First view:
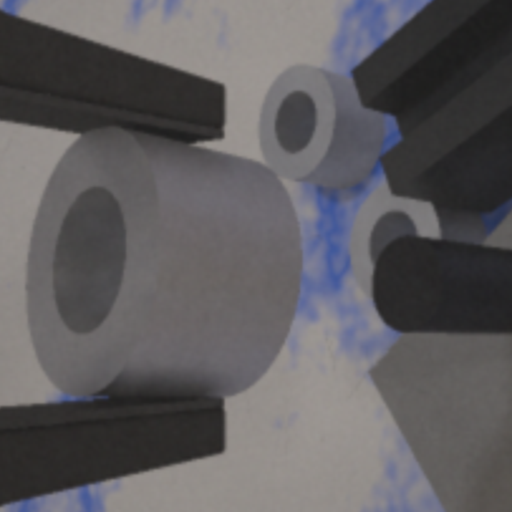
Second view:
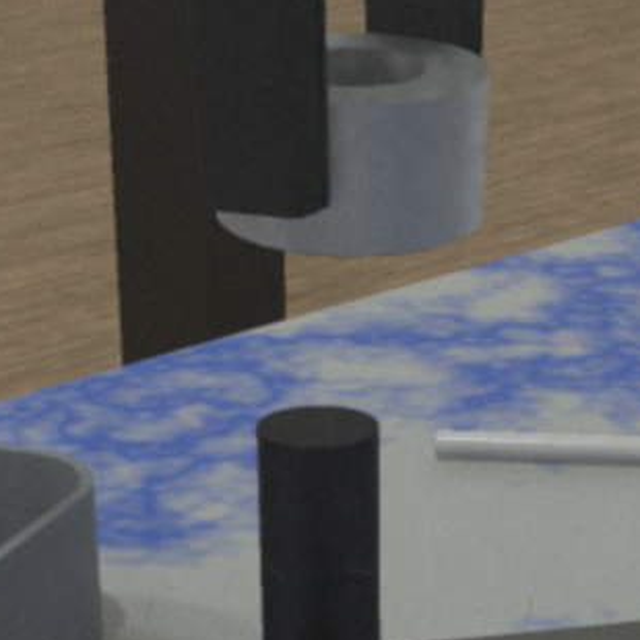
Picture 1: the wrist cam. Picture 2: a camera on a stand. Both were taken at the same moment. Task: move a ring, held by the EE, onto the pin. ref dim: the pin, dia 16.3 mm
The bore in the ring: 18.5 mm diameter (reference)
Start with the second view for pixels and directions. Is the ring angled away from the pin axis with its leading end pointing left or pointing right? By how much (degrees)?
Left, 1.1°

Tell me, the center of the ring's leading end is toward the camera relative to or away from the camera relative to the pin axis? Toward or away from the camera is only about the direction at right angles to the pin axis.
Toward

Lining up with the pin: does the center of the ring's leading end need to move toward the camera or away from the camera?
Away

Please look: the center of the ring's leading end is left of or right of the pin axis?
Right

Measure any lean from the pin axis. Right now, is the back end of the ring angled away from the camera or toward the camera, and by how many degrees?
Toward the camera, 4.0 degrees

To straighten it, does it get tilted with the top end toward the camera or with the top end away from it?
Top away
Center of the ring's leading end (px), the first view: [229, 277]
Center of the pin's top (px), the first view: [406, 283]
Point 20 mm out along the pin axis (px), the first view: [305, 276]
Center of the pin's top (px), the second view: [317, 425]
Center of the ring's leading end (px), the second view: [350, 213]
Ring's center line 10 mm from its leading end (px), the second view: [351, 136]
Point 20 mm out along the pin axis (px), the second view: [315, 279]
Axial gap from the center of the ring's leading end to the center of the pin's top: 29.1 mm
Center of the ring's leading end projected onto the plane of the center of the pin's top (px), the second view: [352, 429]
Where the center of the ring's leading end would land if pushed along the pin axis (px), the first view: [385, 288]
